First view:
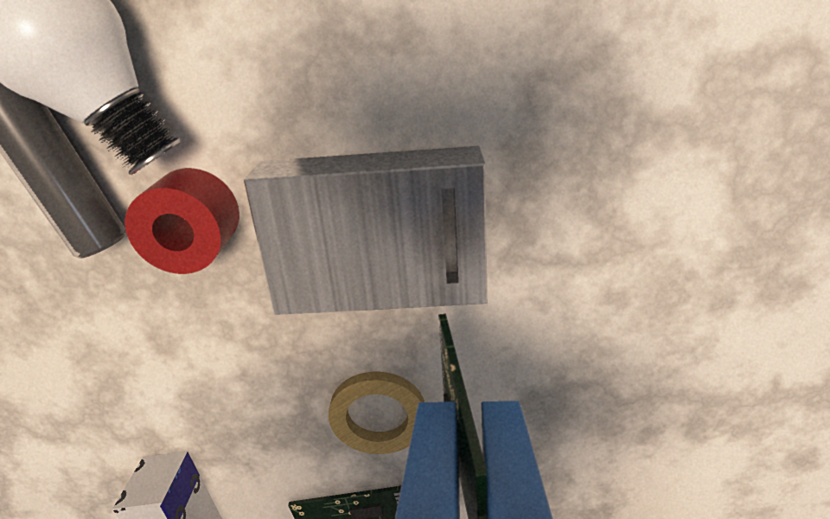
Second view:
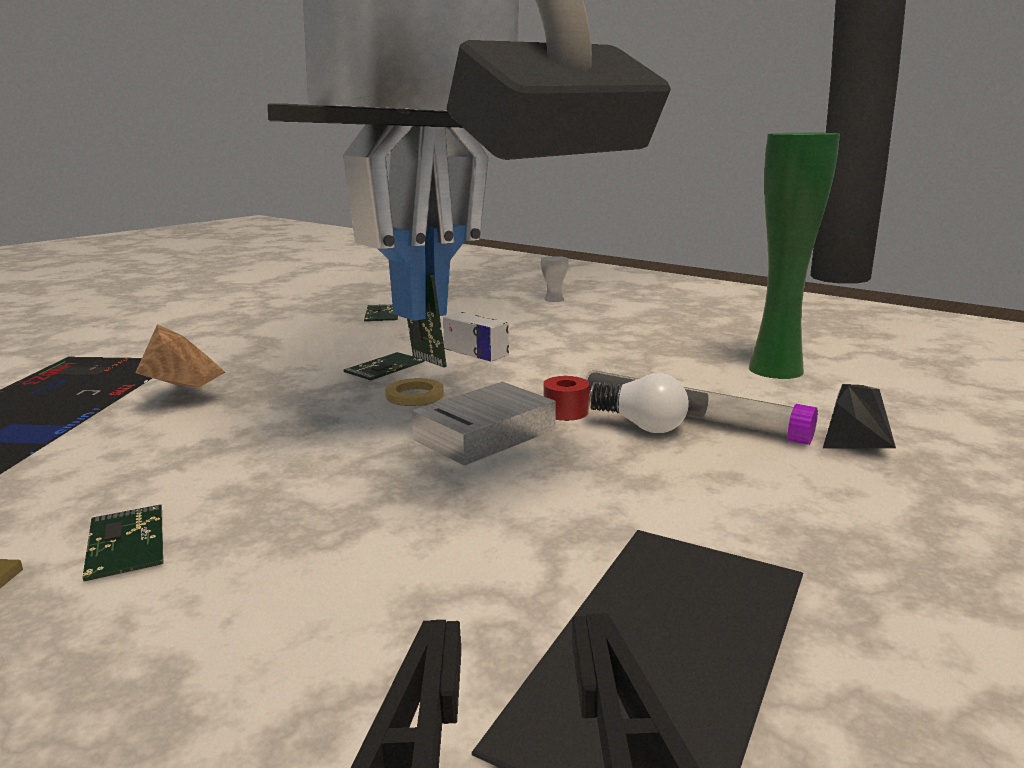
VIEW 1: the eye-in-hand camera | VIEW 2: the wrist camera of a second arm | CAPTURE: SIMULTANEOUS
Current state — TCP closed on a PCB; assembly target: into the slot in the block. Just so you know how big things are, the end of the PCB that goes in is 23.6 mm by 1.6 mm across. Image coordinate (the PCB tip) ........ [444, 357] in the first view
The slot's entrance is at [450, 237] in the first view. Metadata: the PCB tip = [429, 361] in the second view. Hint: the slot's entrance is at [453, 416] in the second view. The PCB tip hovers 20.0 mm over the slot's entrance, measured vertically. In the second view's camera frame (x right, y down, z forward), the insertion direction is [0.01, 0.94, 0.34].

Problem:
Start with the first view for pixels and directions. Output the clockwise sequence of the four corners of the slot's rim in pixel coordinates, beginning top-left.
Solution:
[441, 188], [454, 187], [458, 283], [446, 283]
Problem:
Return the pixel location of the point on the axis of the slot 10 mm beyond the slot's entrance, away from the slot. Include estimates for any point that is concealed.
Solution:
[452, 257]
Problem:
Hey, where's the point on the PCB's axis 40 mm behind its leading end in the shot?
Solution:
[480, 516]
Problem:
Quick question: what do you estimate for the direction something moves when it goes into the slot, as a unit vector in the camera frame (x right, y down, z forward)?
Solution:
[0.01, -0.45, 0.89]
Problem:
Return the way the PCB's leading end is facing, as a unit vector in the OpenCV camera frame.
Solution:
[-0.09, -0.45, 0.89]
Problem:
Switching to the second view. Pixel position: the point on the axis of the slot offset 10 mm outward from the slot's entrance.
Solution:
[452, 395]
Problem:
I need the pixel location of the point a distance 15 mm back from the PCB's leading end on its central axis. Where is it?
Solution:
[424, 330]
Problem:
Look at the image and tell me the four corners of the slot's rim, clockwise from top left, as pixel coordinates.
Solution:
[433, 409], [438, 408], [473, 423], [468, 425]
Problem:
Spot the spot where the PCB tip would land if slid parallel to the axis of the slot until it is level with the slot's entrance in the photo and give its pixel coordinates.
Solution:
[431, 402]
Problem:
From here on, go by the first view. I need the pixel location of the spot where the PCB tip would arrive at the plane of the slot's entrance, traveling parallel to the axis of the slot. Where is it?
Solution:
[441, 309]
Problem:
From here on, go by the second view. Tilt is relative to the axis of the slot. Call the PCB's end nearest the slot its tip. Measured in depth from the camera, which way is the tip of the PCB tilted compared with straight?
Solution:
Away from the camera
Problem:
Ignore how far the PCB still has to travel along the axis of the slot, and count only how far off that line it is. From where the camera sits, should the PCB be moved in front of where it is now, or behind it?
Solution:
in front
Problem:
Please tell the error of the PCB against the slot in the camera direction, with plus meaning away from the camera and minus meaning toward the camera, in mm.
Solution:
+17.7 mm
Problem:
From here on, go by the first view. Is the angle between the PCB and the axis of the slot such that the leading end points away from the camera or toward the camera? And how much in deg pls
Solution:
toward, 1°
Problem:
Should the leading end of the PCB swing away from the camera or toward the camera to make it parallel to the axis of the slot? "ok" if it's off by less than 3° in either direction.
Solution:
ok
